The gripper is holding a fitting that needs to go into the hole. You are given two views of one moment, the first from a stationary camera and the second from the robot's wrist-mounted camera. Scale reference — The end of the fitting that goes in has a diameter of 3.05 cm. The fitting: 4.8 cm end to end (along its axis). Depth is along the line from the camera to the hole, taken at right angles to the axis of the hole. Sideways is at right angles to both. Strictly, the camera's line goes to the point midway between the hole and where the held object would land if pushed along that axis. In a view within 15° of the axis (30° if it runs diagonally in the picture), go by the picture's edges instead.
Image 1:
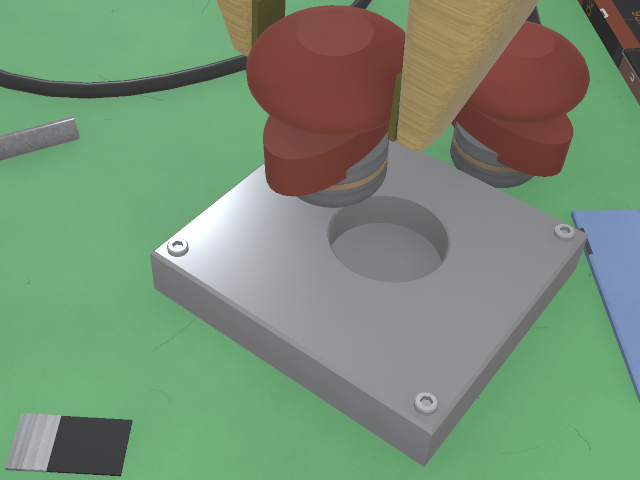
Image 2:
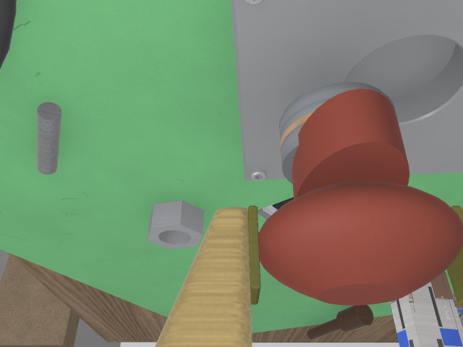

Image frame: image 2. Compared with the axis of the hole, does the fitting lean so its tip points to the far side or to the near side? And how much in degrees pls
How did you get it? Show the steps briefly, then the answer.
Tip at (334, 118)
30 mm back along its center line: (350, 219)
If it were straight, that would be at (353, 215)
The difference has a component of 3.8 px to the far side
At about 2.04 px/mm, that's 3.8 / 2.04 = 1.9 mm
Its rear end leans asin(1.9 / 30) = 4° that way, so its tip points to the near side
Final answer: 4° to the near side
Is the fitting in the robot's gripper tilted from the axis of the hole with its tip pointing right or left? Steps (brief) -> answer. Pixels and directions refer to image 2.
Tip at (334, 118)
30 mm back along its center line: (350, 219)
If it were straight, that would be at (353, 215)
The difference has a component of 4.3 px left
At about 4.39 px/mm, that's 4.3 / 4.39 = 1.0 mm
Its rear end leans asin(1.0 / 30) = 2° that way, so its tip points right
Final answer: Right
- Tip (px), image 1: (333, 170)
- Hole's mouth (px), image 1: (388, 235)
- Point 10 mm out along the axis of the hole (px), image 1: (392, 210)
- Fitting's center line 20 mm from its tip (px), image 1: (333, 117)
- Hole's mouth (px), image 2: (403, 86)
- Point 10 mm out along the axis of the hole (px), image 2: (412, 112)
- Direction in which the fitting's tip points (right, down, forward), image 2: [0.01, -0.86, 0.51]
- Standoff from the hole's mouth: 11.8 mm
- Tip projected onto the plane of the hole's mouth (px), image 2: (329, 87)
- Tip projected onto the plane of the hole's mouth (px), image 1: (330, 200)
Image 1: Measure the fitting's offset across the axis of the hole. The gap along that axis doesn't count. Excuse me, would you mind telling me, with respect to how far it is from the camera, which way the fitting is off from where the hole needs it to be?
Too far from the camera
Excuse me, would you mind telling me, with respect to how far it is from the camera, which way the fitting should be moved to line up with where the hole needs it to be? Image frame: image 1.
Nearer the camera
